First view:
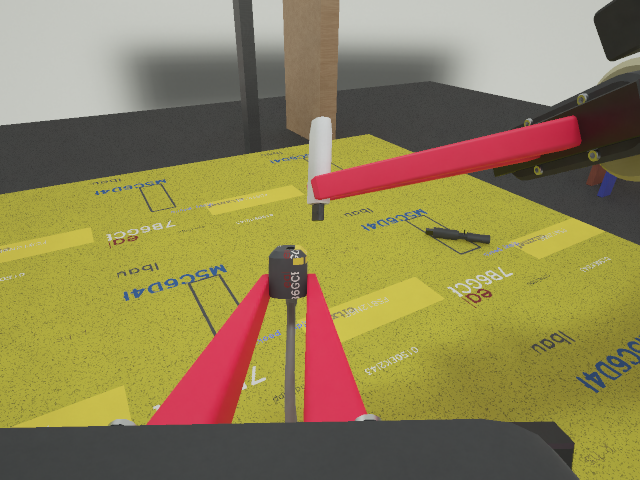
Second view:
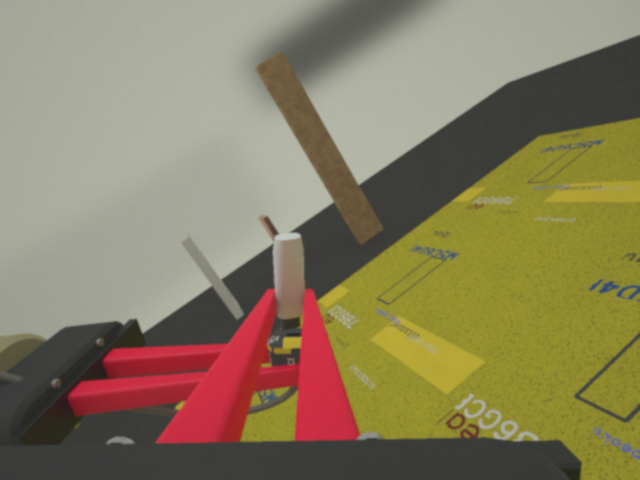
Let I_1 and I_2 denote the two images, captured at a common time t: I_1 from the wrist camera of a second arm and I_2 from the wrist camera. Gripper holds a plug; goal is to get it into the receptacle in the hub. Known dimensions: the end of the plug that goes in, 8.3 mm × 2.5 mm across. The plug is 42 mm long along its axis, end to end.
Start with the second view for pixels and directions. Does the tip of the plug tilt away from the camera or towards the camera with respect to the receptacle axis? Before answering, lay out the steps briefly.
If it were straight, the plug would be seen about 59° from end-on
It's seen about 55° from end-on
Its back end leans 59 - 55 = 4° towards the camera, so its tip points away from the camera
=> away

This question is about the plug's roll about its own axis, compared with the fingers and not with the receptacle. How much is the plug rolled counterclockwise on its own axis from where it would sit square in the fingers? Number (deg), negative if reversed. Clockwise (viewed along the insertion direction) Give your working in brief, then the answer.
Across its tip, its midline runs from (281, 329) to (300, 325)
Square in the fingers, that would run from (281, 327) to (300, 327)
So it's rolled about 17° counterclockwise
=> 17

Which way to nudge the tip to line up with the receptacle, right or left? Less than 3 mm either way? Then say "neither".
neither

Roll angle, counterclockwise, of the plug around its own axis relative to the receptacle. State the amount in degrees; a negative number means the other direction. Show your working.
Across its tip, its midline runs from (281, 329) to (300, 325)
Matched to the receptacle, that would run from (281, 326) to (300, 328)
So it's rolled about 25° counterclockwise
=> 25

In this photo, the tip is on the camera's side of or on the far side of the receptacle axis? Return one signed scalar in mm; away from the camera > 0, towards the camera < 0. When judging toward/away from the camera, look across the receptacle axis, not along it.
-11.3

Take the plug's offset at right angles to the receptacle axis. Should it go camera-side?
No.

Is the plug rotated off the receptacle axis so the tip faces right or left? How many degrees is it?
5° left

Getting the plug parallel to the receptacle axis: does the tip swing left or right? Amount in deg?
5° right
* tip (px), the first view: (317, 220)
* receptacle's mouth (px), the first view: (290, 248)
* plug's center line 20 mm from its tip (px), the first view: (319, 172)
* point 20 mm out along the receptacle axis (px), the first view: (289, 199)
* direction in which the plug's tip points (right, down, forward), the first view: [-0.04, 1.00, -0.01]
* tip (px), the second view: (291, 327)
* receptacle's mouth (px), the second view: (295, 335)
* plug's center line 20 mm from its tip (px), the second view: (289, 286)
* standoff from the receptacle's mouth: 11.0 mm
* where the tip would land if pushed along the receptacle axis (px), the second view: (294, 349)
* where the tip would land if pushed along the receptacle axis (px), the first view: (317, 247)

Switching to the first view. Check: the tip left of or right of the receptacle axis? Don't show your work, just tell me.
right

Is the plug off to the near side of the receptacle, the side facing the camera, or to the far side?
far
